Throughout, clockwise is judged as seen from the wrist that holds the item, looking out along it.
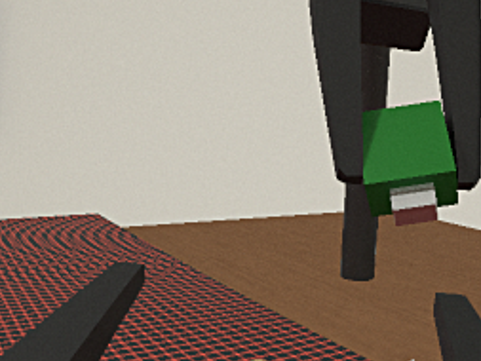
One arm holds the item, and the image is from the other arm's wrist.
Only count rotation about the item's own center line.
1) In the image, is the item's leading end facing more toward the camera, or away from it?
Toward

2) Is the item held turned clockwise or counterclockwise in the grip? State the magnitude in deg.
Clockwise, 18 degrees

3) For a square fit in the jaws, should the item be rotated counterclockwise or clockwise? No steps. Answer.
Counterclockwise
